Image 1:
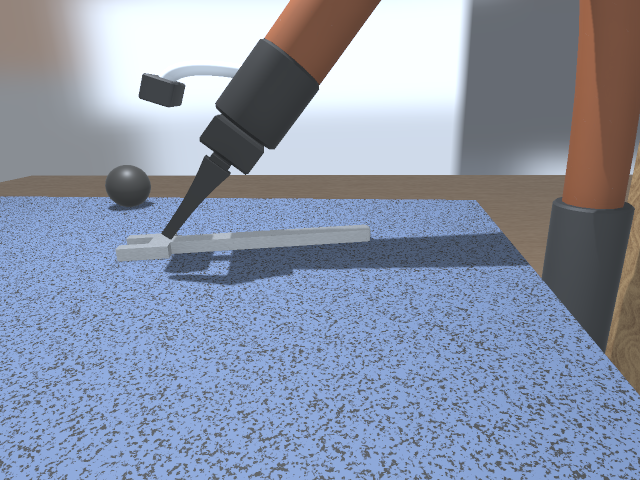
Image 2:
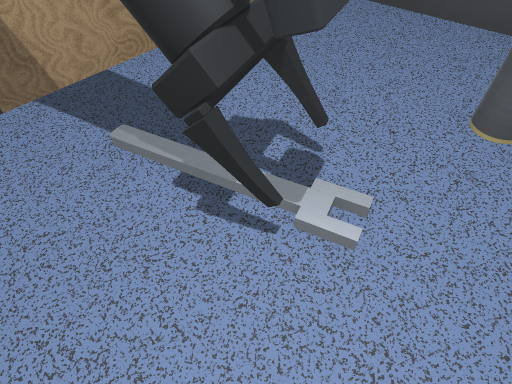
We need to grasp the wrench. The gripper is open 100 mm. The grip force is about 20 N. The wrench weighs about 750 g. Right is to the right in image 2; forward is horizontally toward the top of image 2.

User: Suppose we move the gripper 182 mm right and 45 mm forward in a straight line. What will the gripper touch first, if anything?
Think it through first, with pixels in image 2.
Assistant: Path of the gripper's tip: [302, 159] to [493, 122]
Height above the table: 38 mm to 38 mm
After 176 mm, a finger hits the can at [489, 89].
Answer: The can
